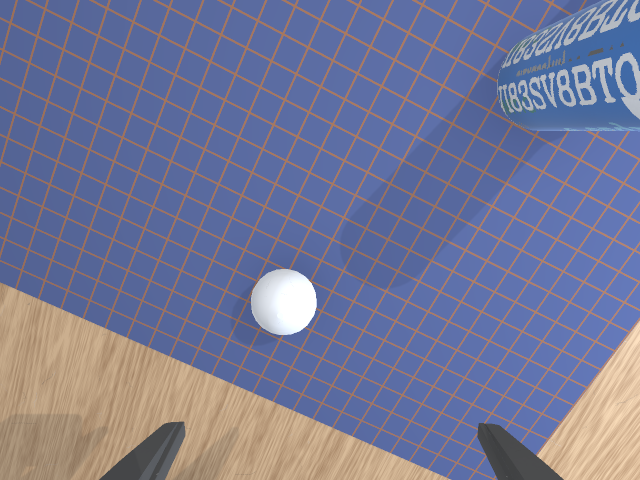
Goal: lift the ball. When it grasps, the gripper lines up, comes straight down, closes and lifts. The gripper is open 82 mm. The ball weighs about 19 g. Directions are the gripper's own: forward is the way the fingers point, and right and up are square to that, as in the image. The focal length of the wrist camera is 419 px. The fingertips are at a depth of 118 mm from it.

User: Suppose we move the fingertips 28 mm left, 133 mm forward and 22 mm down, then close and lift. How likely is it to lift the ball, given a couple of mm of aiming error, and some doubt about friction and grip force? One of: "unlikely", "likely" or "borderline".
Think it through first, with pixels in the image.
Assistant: Open fingertips: (216, 308) and (352, 308)
Their height above the table: 21 mm
Way in: clear.
The fingers overlap it by 18 mm from their tips.
Width at the pads: 38 mm
Once gripped, the pads press on it about 10° from head-on.
Weight: about 19 g
Center of mass: (283, 301), 4 mm horizontally from the middle of where it's gripped
The pads can hold that.
Answer: likely
